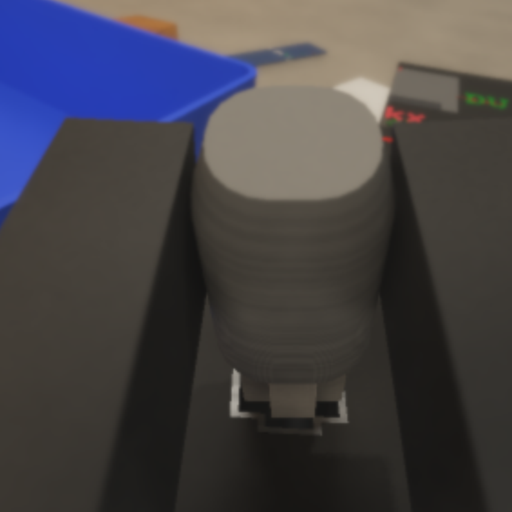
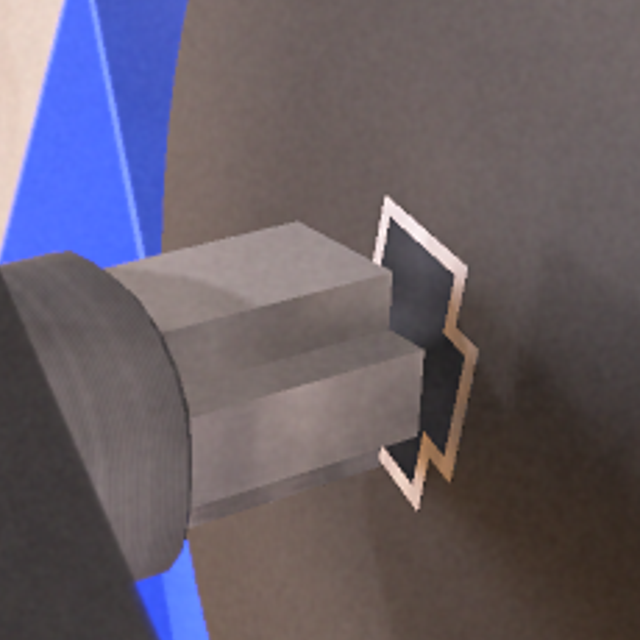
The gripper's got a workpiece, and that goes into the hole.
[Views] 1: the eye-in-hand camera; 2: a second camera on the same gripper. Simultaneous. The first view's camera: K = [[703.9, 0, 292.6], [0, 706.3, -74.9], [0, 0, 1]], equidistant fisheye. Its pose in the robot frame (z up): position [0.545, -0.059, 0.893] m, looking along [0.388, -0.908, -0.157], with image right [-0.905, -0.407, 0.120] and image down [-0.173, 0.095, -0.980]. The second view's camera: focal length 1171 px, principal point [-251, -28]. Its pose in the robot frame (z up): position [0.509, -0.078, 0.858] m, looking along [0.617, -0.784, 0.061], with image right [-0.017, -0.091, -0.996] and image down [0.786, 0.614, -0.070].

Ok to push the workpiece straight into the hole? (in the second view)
No. Swing the workpiece's back end 16° up in the image and 17° farther from the camera, pivoting on its tip. Then push it straight in.
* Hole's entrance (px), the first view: [288, 394]
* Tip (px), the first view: [293, 378]
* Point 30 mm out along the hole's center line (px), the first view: [322, 201]
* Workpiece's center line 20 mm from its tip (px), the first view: [293, 307]
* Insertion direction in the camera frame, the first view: [-0.12, 0.98, 0.16]
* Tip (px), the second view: [341, 339]
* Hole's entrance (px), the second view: [401, 346]
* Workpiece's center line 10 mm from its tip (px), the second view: [190, 382]
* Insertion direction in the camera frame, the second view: [1.00, 0.07, -0.06]
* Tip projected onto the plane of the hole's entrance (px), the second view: [403, 345]
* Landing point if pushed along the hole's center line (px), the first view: [289, 395]
